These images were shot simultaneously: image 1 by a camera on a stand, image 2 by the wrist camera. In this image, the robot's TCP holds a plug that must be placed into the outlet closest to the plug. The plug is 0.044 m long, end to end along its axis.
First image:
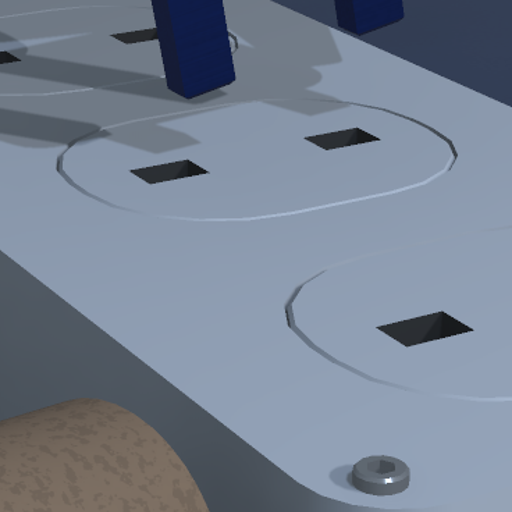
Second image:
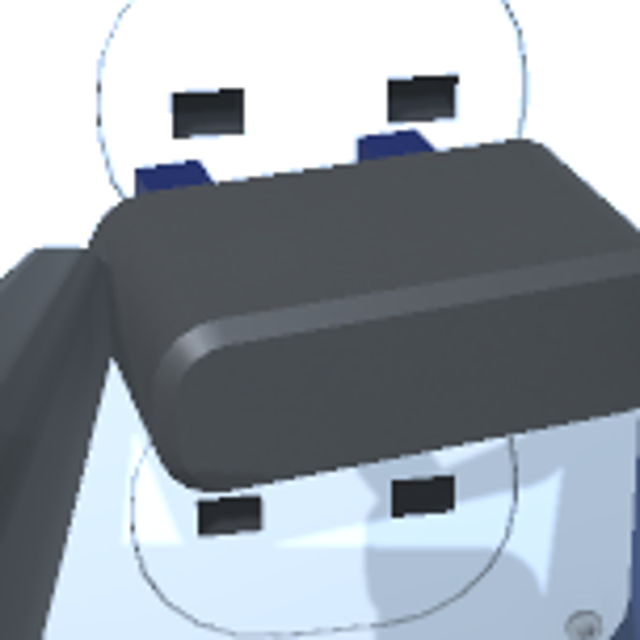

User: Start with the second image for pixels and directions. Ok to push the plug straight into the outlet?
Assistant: No. Swing the plug's back end 10 deg left and 3 deg to the near side, pivoting on its tip. Move the plug 5 mm right and 1 mm to the near side. Then push it straight in.
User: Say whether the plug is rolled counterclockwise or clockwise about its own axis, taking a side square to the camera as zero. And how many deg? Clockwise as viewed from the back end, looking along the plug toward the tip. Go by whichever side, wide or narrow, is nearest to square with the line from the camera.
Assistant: 32 deg clockwise
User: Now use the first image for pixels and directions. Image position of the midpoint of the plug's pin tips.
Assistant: (288, 56)
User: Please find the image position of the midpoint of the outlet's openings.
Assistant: (257, 154)
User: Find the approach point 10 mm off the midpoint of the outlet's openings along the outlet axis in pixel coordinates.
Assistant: (257, 66)
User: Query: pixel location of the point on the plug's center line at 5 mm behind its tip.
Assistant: (281, 13)
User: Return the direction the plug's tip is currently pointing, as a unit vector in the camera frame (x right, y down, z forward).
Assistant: [0.16, 0.87, 0.47]
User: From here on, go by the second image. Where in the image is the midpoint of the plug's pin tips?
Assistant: (277, 165)
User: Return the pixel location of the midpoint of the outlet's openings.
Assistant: (316, 106)
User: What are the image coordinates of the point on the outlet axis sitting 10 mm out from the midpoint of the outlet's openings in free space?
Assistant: (329, 142)
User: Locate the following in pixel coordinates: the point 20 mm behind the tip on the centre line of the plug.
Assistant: (342, 249)
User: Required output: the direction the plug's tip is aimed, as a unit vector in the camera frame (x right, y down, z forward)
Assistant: [-0.34, -0.41, 0.84]
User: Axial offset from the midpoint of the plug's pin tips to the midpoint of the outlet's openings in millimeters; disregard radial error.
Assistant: 10 mm
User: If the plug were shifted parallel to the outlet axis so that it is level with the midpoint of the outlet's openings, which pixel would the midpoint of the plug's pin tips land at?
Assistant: (267, 127)
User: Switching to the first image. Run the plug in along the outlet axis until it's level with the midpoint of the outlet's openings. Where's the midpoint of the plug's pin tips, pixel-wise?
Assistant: (287, 142)
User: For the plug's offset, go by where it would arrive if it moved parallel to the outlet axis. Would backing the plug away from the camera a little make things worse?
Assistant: Yes
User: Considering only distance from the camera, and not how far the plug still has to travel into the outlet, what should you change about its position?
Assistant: Move it closer to the camera
